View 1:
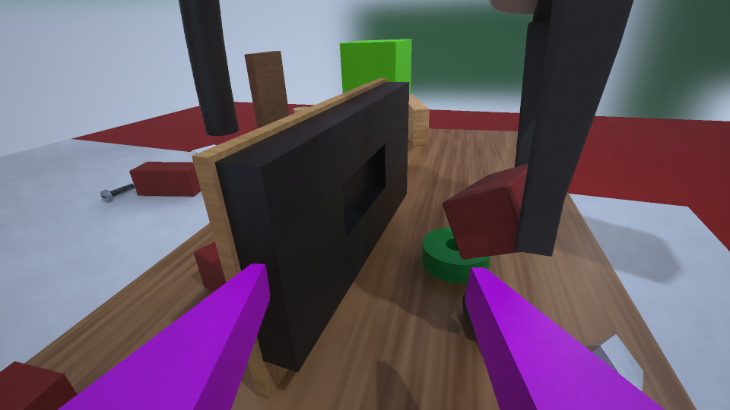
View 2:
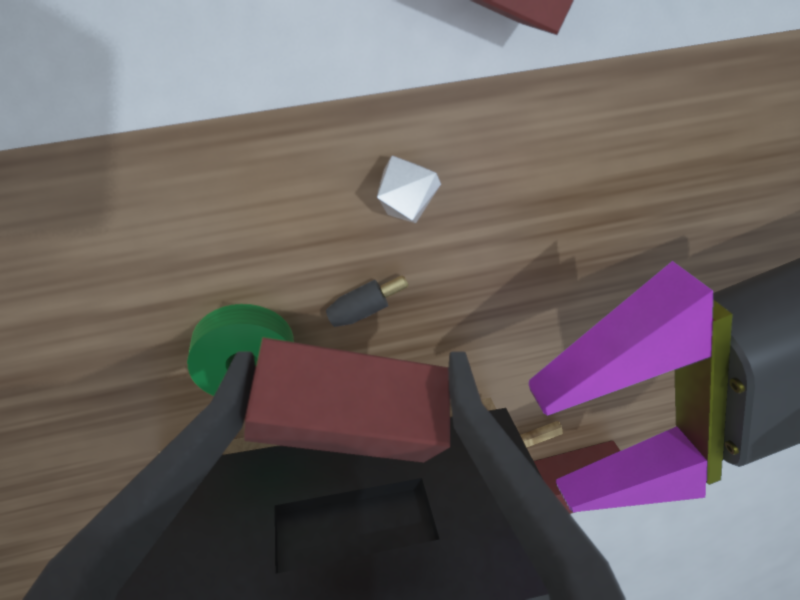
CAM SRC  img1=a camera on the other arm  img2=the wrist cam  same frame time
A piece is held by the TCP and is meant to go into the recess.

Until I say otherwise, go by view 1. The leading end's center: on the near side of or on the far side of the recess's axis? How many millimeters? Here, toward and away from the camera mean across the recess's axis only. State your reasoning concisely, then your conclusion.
View 1: leading end at [475, 211], recess at [367, 186]
View 2: leading end at [341, 414], recess at [354, 521]
Let g be the gap along the axis, d the offset away from view 1's camera, and s the offset downward in view 1
s ≈ 5.8 mm
In view 1 it looks 50.0 mm out along the axis: 0.95 g + 0.33 d - 0.01 s = 50.0
In view 2 it looks -1.5 mm across the axis (right is positive): -0.92 d + 0.39 s = -1.5
Solving: g = 51.3 mm, d = 4.1 mm
Answer: far side, 4.1 mm

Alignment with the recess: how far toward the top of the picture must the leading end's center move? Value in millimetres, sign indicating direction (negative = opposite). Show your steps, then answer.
Leading end at [475, 211], recess at [367, 186]
Gap along the axis ≈ 51.6 mm
Pushed straight in, it lands at [368, 197]
Its miss has a component of 11.6 px toward the bottom of the picture
Scale that way ≈ 2.0 px/mm
Offset = 11.6 / 2.0 = 5.8 mm
Answer: 5.8

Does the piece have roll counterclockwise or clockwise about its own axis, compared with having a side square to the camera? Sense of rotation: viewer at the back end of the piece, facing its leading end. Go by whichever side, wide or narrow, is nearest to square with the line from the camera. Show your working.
Across its leading end, its midline runs from [467, 189] to [483, 234]
Square to the camera, that would run from [469, 188] to [481, 235]
So it's rolled about 11° counterclockwise
Answer: counterclockwise

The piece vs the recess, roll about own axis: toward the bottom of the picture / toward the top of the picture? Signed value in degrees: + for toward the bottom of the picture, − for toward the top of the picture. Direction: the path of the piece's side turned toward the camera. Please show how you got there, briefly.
Across its leading end, its midline runs from [467, 189] to [483, 234]
Matched to the recess, that would run from [465, 190] to [484, 232]
So it's rolled about 12° toward the top of the picture
Answer: -12

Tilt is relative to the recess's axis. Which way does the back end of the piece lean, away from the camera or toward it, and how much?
Toward the camera, 22 degrees.

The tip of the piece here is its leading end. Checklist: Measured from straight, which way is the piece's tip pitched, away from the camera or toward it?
The tip is pitched 22° away from the camera.

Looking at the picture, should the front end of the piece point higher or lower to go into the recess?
higher
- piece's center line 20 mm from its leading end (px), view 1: [520, 201]
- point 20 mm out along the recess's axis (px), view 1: [407, 190]
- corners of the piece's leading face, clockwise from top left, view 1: [442, 204], [486, 177], [500, 217], [460, 256]
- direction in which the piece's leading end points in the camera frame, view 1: [-0.73, 0.23, 0.64]
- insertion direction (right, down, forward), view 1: [-0.93, -0.13, 0.34]
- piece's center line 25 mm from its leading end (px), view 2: [356, 391]
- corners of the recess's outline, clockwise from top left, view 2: [274, 505], [421, 477], [439, 539], [275, 573]
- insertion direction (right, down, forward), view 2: [0.00, 0.82, 0.58]
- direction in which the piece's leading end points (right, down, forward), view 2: [-0.26, 0.47, 0.84]
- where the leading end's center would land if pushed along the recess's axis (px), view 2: [349, 505]

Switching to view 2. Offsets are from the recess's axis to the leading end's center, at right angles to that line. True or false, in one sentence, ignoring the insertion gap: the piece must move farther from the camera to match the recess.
False, it must not move farther from the camera.

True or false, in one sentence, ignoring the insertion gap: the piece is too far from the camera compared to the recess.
True, it is too far from the camera.
